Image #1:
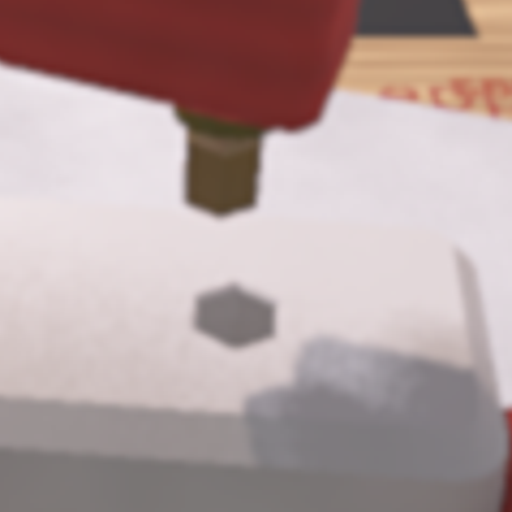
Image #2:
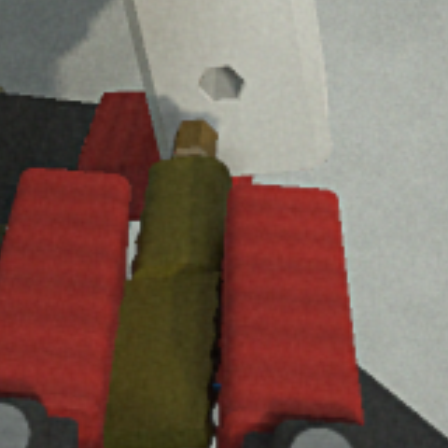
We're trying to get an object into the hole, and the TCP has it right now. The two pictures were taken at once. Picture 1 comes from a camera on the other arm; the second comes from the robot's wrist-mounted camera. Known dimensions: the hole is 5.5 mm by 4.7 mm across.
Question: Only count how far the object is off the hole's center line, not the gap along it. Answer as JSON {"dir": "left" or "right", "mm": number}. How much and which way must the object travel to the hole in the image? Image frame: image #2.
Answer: {"dir": "right", "mm": 2}
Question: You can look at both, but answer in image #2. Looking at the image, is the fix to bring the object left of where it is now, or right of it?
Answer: The fix is to bring it right.
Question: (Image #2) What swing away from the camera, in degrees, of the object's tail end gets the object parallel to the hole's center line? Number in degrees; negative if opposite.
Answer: -1
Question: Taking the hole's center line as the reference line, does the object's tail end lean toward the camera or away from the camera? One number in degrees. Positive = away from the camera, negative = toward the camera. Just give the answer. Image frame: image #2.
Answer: 1
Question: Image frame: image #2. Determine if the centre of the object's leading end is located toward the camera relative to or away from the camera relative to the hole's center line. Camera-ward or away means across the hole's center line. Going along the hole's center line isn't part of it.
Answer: toward
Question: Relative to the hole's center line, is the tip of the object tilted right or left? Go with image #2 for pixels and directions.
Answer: right
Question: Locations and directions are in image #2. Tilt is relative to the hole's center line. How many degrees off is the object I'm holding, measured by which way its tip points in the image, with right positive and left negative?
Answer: 2°
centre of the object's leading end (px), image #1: x=219, y=193
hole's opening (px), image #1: x=236, y=314
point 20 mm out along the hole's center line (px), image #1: x=261, y=10
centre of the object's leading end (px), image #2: x=196, y=134
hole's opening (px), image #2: x=221, y=85
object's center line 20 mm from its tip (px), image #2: x=174, y=296
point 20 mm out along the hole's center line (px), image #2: x=211, y=220
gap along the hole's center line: 10 mm
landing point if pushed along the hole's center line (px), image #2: x=202, y=76
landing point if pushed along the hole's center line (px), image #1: x=209, y=335
